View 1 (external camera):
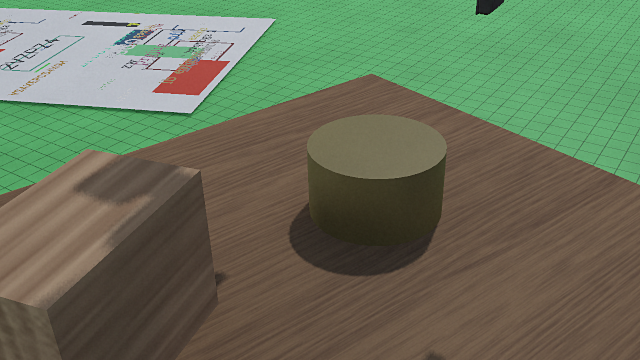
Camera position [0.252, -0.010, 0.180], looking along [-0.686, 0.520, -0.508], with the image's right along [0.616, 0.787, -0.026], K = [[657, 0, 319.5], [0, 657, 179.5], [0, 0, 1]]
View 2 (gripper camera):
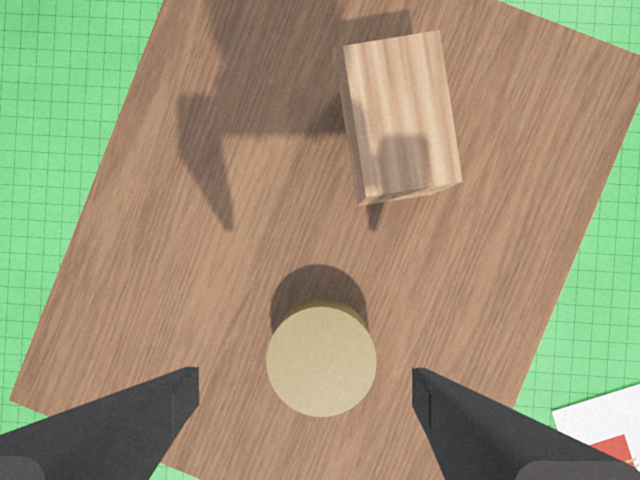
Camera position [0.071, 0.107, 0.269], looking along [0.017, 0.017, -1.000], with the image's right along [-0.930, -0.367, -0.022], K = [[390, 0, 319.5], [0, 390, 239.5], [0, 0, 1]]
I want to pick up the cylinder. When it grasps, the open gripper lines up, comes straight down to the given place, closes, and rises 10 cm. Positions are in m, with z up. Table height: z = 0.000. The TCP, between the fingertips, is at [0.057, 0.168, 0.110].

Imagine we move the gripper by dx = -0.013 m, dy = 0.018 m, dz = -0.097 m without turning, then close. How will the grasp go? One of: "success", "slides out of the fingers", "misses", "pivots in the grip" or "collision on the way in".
success
